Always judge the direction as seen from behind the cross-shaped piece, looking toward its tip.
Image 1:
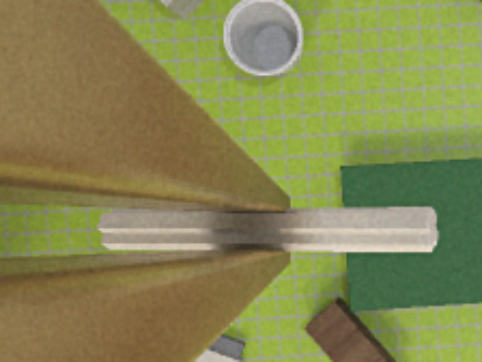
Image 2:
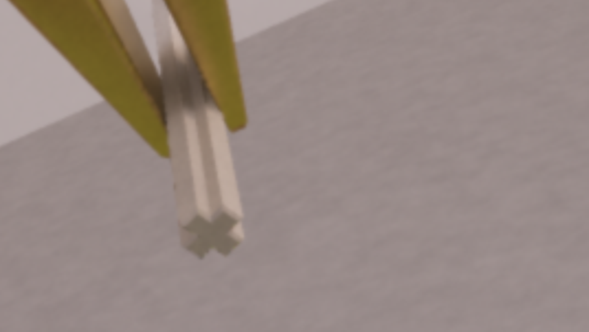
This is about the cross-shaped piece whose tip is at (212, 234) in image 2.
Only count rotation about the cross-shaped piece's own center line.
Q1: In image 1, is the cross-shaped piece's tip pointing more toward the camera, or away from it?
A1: away
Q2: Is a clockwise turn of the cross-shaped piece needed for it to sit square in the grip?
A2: no
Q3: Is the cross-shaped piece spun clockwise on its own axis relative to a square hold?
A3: yes
